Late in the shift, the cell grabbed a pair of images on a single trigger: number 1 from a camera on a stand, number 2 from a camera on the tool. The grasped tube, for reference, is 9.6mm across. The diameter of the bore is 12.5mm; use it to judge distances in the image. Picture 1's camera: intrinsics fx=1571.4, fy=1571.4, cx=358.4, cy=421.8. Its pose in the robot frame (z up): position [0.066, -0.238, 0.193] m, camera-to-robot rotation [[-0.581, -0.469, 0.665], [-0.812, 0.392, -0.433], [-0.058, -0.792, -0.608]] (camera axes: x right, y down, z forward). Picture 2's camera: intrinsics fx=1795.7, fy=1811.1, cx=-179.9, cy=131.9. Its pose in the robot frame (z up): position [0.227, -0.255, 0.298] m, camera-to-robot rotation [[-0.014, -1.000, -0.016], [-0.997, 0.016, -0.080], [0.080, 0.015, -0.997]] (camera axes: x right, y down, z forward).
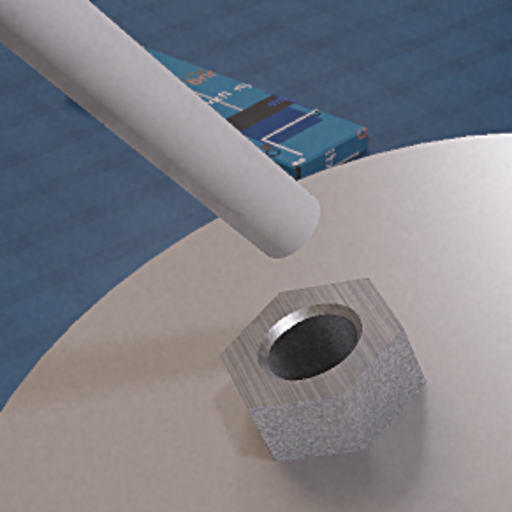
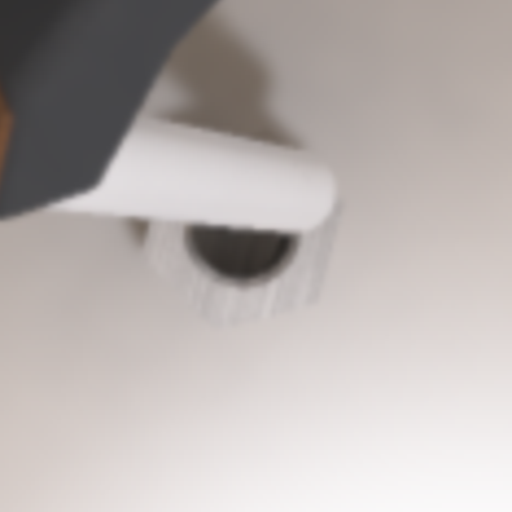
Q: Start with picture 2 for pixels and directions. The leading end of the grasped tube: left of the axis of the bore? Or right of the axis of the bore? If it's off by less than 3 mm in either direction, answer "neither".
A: right
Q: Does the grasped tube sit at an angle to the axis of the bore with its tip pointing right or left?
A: right
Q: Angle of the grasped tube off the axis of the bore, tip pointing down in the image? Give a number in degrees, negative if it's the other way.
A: +2
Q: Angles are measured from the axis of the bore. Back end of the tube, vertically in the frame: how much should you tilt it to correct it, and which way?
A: 2°, down
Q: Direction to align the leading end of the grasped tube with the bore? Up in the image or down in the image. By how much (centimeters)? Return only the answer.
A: 0.4 cm down
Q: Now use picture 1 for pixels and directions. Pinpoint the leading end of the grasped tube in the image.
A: [290, 226]
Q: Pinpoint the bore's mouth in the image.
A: [309, 341]
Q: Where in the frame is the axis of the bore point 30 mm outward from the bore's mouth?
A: [222, 156]
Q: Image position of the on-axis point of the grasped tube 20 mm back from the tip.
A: [185, 138]
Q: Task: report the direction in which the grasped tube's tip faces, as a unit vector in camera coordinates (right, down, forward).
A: [0.59, 0.44, 0.68]
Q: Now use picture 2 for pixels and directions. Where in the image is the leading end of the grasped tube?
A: [295, 191]
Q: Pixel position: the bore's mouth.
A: [241, 229]
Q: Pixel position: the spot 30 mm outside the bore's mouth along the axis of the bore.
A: [250, 228]
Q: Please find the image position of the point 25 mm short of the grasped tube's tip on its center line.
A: [220, 179]
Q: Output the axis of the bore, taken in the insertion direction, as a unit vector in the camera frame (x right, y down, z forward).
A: [0.20, 0.06, 0.98]
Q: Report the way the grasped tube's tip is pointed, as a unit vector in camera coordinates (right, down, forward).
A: [0.54, 0.08, 0.84]
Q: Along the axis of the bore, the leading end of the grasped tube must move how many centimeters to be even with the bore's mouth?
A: 1.3 cm
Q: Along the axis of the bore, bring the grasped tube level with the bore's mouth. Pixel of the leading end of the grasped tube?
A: [288, 194]
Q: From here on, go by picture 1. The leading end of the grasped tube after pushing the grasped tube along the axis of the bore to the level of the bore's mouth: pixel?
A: [325, 303]
